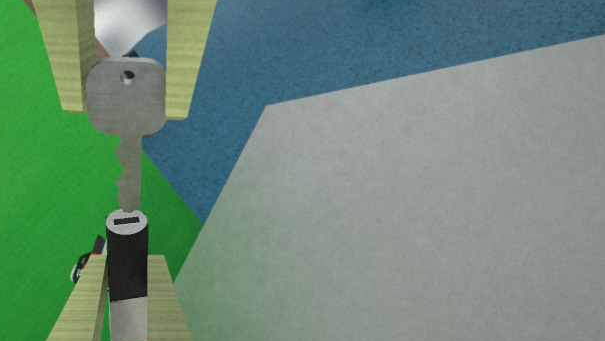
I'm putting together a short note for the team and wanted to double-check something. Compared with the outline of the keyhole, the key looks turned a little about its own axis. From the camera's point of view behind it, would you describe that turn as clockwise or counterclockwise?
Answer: Clockwise

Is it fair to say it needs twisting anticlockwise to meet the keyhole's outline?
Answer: Yes

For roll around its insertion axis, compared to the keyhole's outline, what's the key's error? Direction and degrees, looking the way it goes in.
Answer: Clockwise 10.0°

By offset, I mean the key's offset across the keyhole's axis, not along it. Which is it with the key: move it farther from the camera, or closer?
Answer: Move it farther from the camera, 3.7 mm.

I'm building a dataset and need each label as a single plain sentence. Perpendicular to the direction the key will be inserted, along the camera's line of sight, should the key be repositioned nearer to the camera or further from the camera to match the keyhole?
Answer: It should be repositioned further from the camera.

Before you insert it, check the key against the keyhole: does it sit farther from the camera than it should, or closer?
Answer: Closer

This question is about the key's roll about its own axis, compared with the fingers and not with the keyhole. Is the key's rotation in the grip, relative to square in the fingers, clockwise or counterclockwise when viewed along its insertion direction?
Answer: Counterclockwise

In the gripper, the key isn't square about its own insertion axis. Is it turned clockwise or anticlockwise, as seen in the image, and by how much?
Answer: anticlockwise, 9.2°

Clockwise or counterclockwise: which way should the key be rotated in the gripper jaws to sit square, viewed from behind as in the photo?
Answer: Clockwise

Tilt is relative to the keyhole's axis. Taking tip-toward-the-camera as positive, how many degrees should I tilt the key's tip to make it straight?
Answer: 7.0 degrees

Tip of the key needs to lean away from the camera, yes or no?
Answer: No

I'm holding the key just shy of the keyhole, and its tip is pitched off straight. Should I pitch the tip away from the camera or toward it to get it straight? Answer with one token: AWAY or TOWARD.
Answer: TOWARD
